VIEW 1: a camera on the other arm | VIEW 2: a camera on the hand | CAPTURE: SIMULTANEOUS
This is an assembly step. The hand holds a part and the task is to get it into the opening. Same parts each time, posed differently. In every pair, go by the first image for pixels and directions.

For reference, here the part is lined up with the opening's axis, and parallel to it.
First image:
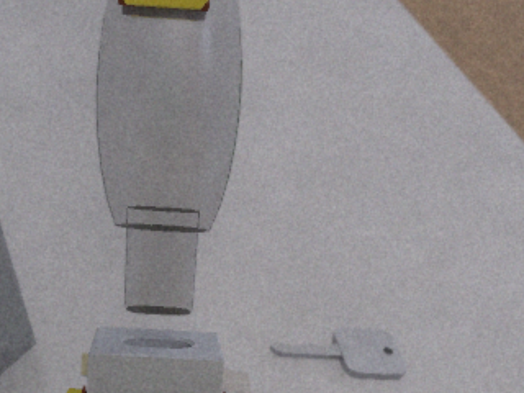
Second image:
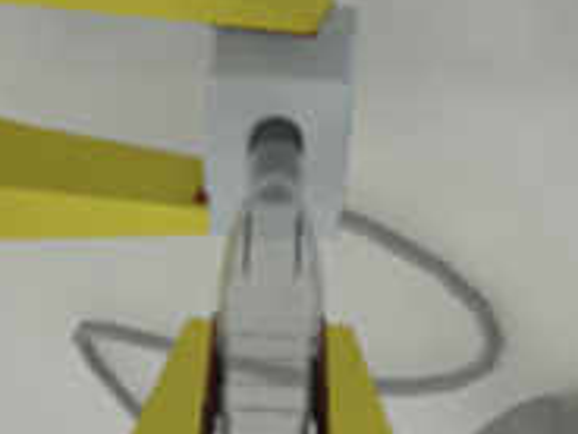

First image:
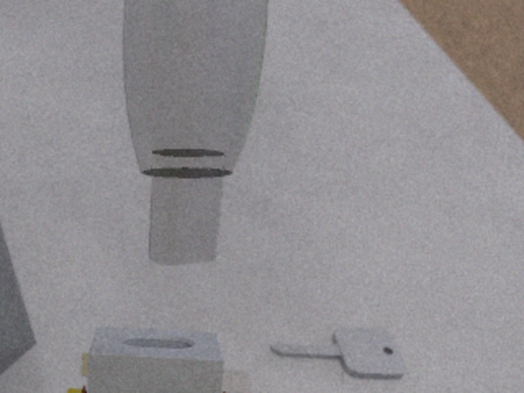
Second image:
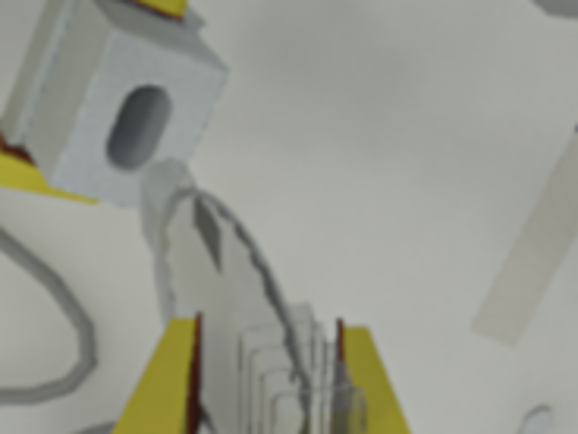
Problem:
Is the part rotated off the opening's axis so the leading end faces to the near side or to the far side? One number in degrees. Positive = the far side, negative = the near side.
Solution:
7
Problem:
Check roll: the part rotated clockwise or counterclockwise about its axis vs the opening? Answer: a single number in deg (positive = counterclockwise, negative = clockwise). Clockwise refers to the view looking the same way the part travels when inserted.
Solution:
25
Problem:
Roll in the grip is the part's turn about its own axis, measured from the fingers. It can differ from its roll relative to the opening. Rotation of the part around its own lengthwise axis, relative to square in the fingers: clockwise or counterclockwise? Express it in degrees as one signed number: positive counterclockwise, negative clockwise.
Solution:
1

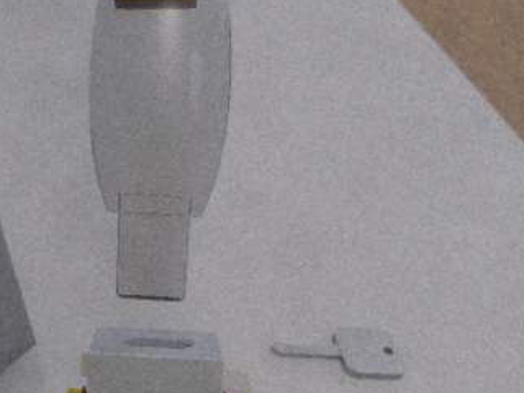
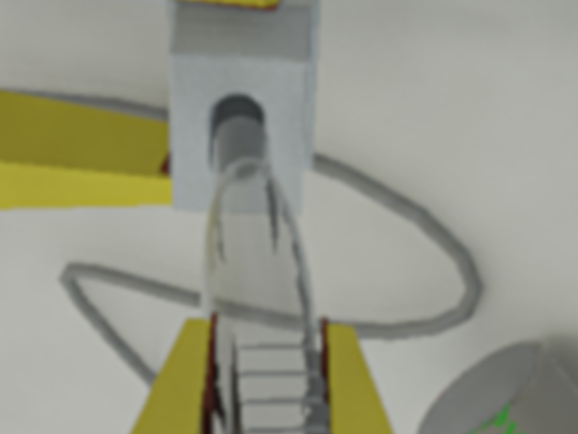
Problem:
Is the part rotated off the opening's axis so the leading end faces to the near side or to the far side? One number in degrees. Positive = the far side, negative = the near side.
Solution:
-5
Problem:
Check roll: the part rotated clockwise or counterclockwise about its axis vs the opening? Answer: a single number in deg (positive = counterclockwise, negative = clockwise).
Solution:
-1
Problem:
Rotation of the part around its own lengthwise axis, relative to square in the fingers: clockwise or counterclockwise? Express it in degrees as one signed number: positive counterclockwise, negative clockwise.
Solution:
0

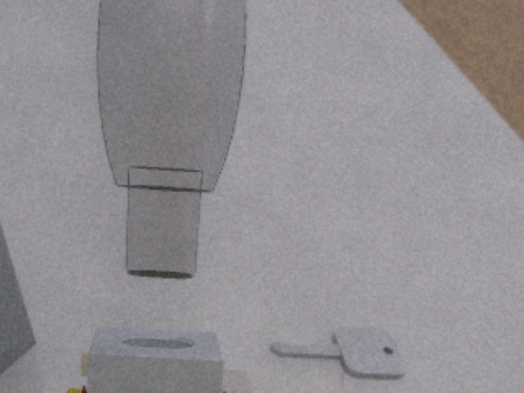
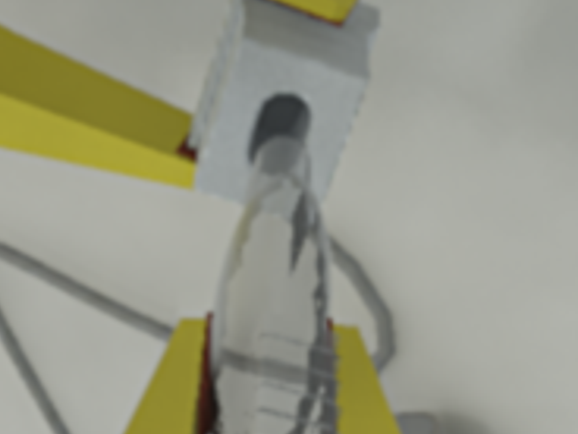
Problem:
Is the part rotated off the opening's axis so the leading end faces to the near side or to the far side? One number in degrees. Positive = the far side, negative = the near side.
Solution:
0
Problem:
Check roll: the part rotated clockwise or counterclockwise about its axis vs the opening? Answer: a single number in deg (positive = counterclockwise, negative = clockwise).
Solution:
0
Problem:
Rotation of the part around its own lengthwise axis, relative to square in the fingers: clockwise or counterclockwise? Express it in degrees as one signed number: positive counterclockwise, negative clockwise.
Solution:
-15

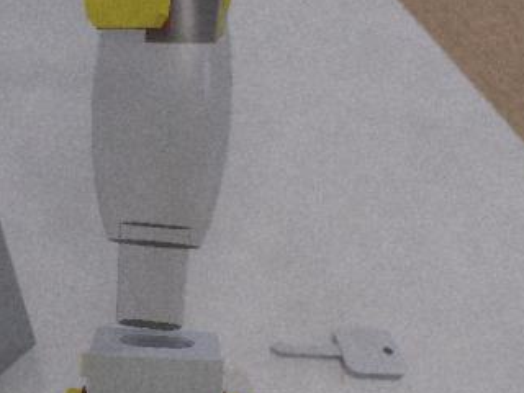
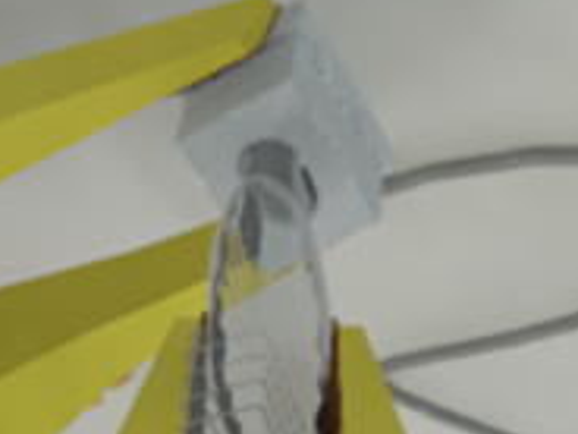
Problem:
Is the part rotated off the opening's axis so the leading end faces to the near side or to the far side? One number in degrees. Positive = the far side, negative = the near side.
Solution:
-2
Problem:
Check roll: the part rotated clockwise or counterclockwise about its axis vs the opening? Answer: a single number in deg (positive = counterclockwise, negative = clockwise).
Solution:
-13
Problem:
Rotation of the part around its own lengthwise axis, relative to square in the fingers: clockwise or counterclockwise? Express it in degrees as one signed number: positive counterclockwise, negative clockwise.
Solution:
21
